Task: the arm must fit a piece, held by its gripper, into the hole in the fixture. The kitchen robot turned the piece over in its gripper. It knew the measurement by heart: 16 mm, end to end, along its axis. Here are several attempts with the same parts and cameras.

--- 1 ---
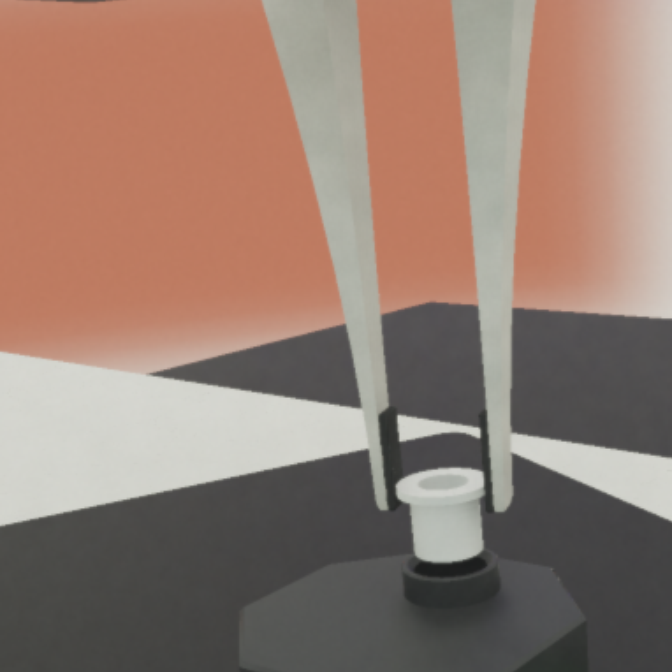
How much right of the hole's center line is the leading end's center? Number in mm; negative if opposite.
0.0
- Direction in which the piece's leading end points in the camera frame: [0.09, 0.91, 0.40]

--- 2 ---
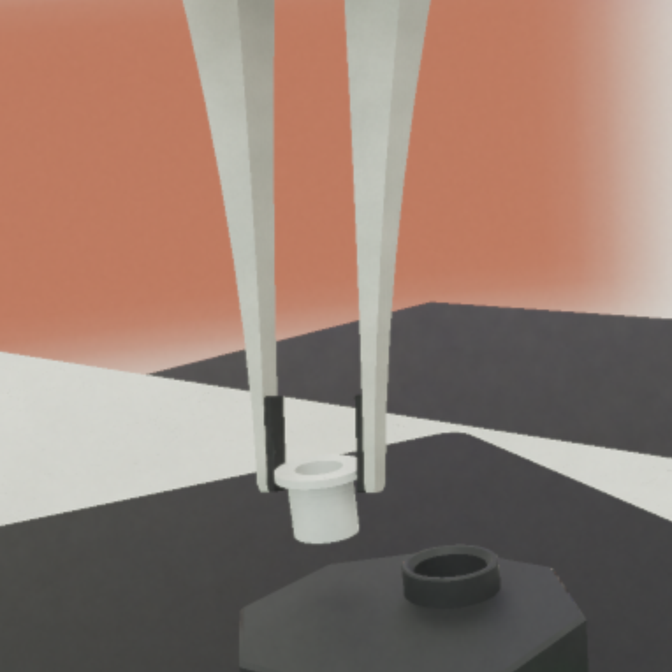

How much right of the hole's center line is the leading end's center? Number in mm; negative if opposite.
-28.5
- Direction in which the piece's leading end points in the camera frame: [0.09, 0.91, 0.40]

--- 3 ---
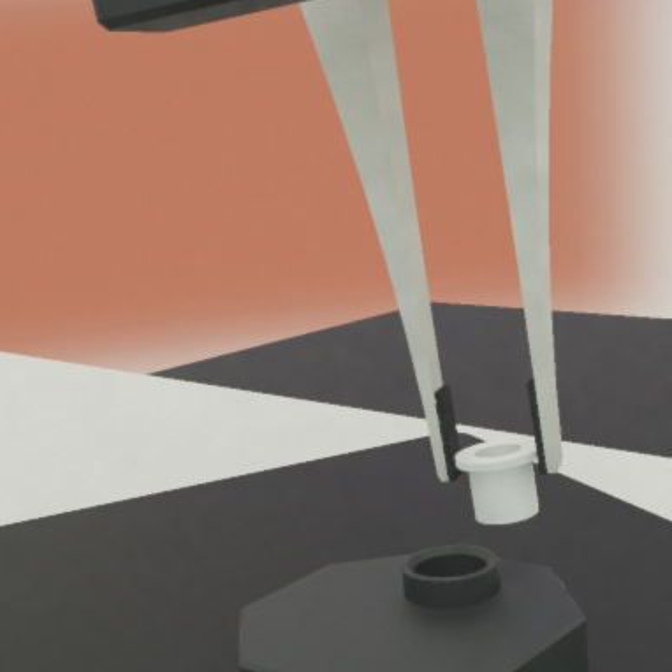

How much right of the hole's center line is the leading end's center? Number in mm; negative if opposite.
14.7
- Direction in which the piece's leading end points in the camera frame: [0.16, 0.91, 0.37]

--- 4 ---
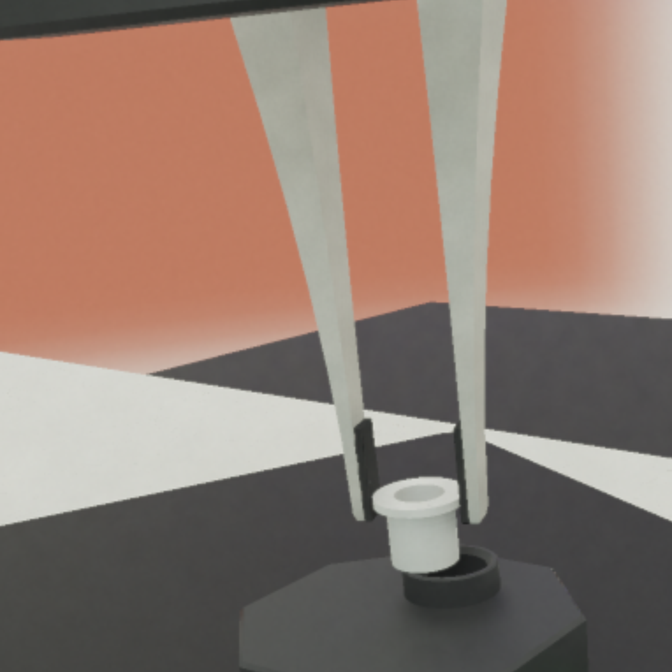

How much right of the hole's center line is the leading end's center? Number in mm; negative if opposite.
-5.6
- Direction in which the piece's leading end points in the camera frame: [0.09, 0.90, 0.43]
